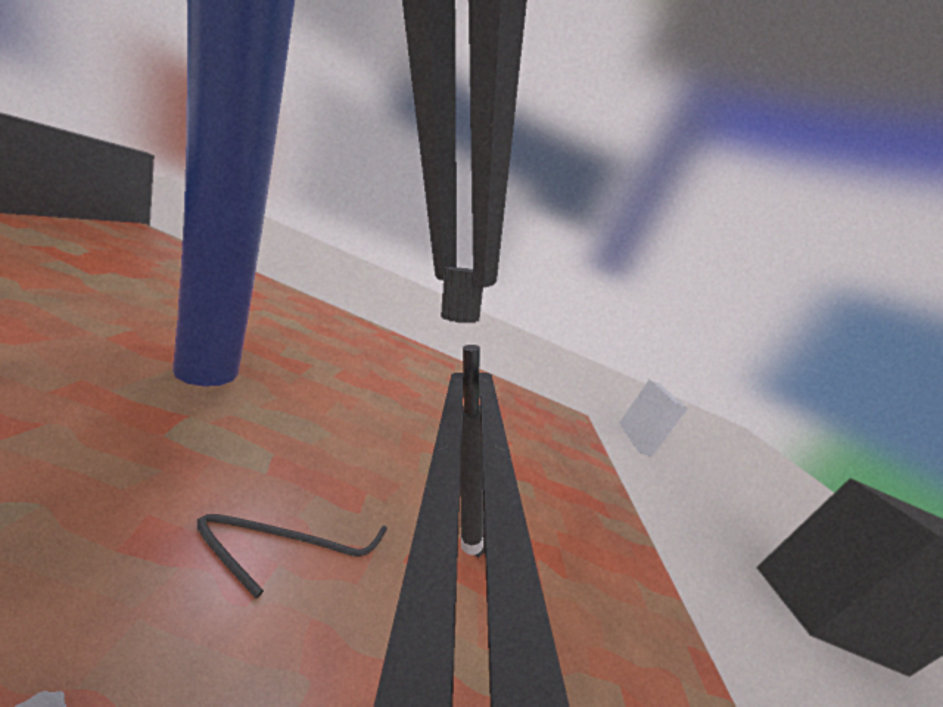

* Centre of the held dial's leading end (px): (460, 318)
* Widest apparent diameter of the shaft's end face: 17 px
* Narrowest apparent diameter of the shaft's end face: 7 px
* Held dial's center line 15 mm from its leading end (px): (463, 286)
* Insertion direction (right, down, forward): [0.00, 0.92, 0.40]
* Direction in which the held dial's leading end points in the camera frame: [-0.11, 0.94, 0.34]
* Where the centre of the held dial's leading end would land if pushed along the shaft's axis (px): (460, 351)
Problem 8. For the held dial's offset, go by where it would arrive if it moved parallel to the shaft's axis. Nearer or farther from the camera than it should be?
nearer
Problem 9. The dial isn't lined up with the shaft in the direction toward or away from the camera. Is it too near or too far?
Too near
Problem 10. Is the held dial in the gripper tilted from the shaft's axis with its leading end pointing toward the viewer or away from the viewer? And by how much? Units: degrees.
4° toward
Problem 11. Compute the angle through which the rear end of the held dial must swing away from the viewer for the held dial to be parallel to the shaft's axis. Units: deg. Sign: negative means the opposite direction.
-4
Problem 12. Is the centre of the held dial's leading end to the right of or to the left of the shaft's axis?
Left
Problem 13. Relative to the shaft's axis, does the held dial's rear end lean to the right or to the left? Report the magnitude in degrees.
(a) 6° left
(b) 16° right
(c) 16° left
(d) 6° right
d
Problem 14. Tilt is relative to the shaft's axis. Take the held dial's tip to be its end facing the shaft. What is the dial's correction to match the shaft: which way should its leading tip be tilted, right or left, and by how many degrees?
Right, 6 degrees
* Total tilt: 7°
